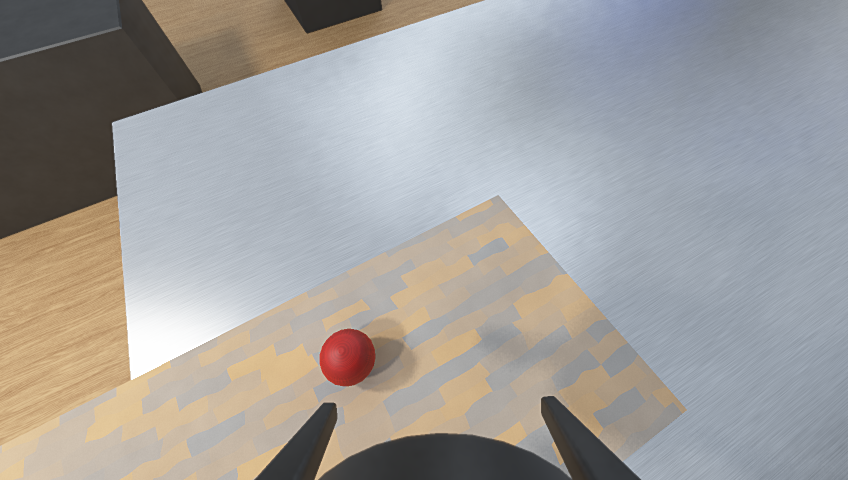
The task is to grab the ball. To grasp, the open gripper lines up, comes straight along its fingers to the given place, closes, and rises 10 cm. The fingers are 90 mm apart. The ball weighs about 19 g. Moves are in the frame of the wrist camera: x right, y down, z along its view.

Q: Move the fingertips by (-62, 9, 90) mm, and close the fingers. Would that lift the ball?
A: Yes.

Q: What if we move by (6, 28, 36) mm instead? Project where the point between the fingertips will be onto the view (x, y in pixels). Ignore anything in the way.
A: (446, 425)

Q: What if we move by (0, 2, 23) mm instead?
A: (436, 388)
